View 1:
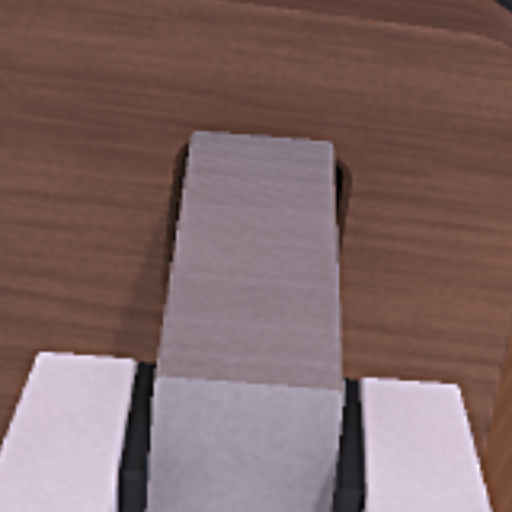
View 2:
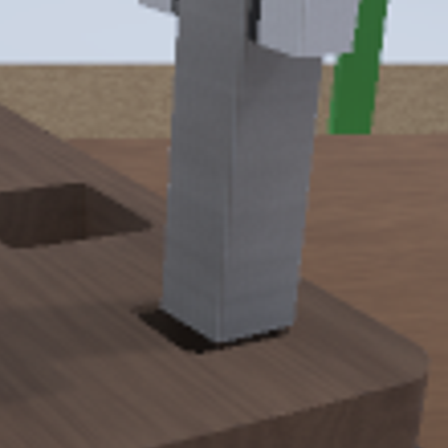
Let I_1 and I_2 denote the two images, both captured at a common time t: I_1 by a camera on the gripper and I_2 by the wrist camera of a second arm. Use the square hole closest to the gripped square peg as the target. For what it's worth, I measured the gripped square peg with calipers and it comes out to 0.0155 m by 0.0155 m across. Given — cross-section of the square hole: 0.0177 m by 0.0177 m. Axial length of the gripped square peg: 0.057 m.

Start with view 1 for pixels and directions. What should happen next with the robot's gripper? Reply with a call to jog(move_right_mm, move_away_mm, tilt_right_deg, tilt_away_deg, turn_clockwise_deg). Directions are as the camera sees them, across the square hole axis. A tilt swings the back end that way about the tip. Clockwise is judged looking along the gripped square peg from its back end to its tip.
jog(-0.1, 3.5, 0, 0, 3)
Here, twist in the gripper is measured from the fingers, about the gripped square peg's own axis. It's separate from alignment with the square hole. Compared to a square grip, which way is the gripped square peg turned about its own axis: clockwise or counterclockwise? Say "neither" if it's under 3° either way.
neither
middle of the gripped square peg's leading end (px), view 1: (257, 202)
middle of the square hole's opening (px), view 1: (254, 231)
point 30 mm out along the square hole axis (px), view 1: (247, 353)
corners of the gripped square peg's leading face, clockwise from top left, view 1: (191, 130), (334, 141), (320, 272), (182, 261)
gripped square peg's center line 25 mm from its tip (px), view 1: (251, 299)
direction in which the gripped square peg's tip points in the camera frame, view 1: [0.04, -0.48, 0.88]
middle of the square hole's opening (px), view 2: (209, 320)
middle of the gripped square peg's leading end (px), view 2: (227, 315)
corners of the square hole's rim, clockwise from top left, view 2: (132, 309), (225, 292), (288, 332), (192, 352)
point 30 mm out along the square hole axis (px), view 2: (223, 131)
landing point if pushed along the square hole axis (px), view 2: (227, 316)
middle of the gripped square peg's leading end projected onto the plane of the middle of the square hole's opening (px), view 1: (257, 202)
